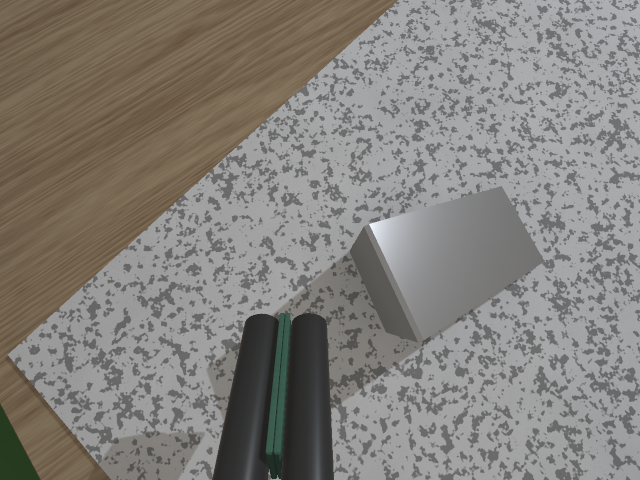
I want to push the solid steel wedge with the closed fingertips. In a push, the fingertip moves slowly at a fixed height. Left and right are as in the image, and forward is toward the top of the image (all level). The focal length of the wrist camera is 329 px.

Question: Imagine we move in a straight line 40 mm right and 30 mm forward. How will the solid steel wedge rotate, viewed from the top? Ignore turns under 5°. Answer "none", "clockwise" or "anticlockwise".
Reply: clockwise

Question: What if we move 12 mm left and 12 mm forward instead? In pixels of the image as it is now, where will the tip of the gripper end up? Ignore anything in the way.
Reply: (254, 292)

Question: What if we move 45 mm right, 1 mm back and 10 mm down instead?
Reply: (408, 328)

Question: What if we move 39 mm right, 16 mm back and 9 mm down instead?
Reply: (394, 371)
